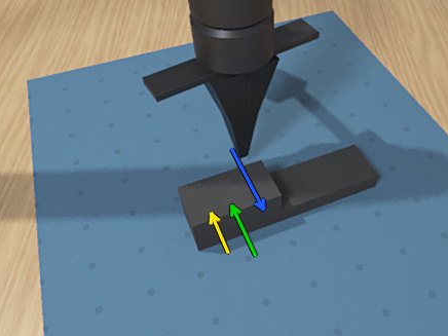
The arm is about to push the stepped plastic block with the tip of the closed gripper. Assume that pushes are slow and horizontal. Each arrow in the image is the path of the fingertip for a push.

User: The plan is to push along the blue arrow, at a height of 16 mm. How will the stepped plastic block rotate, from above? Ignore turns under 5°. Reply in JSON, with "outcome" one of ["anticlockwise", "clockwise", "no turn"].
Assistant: {"outcome": "anticlockwise"}
